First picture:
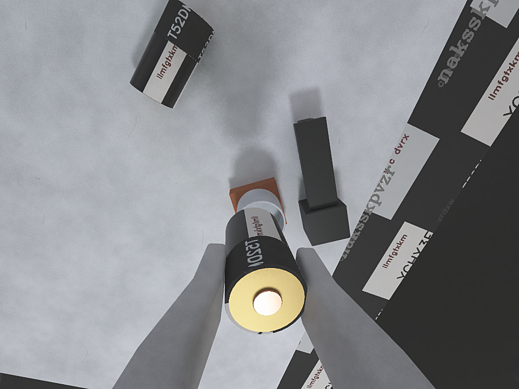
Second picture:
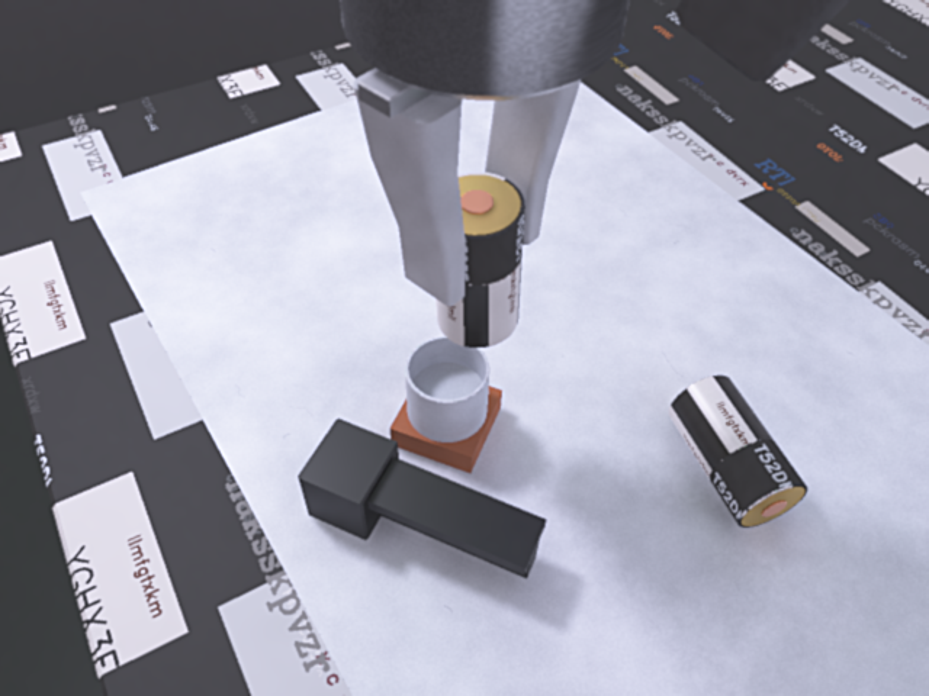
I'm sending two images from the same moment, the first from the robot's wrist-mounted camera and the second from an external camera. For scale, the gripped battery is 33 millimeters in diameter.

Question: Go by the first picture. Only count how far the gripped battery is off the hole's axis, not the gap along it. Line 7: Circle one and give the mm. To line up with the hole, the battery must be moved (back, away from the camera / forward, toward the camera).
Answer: Back, away from the camera, 10 mm
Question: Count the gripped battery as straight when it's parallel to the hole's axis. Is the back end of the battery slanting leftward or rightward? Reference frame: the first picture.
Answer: It slants rightward.
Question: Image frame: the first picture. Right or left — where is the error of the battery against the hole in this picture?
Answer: Left
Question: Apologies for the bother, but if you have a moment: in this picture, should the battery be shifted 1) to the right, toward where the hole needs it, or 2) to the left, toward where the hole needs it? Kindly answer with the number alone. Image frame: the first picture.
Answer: 1
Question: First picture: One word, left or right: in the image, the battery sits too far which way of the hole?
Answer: left
